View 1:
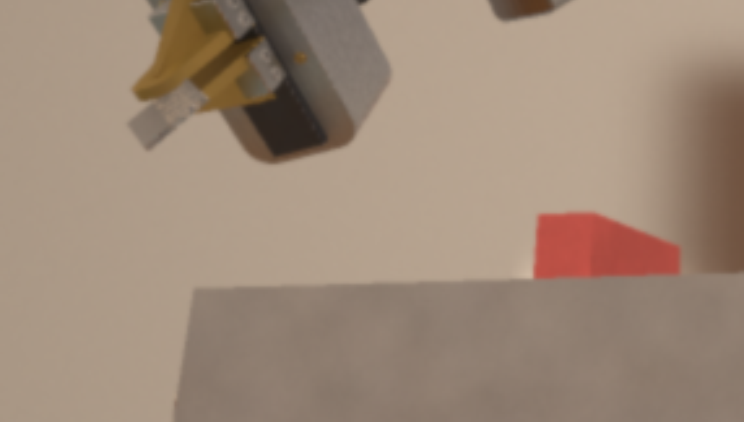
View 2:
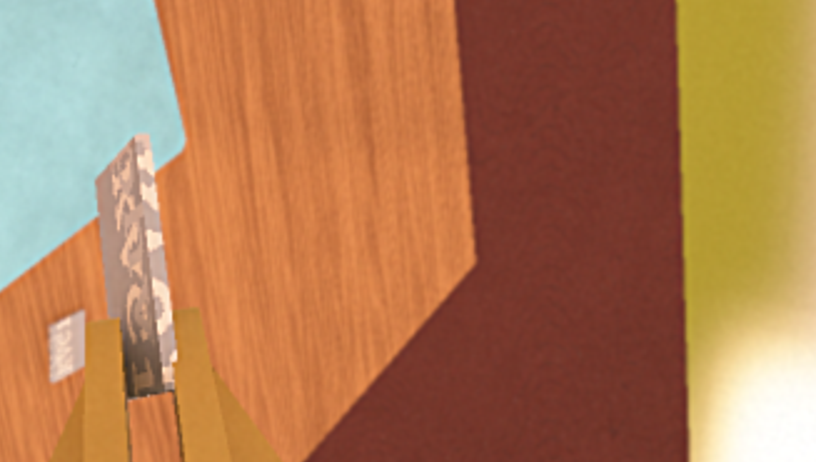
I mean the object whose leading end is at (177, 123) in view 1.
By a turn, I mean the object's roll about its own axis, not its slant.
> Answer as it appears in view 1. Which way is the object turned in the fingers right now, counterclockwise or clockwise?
Counterclockwise

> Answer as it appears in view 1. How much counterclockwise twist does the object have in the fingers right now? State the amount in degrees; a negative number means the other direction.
+16.2

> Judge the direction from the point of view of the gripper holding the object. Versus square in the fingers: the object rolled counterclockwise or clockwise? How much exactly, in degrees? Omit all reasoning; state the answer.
Clockwise, 16.2°
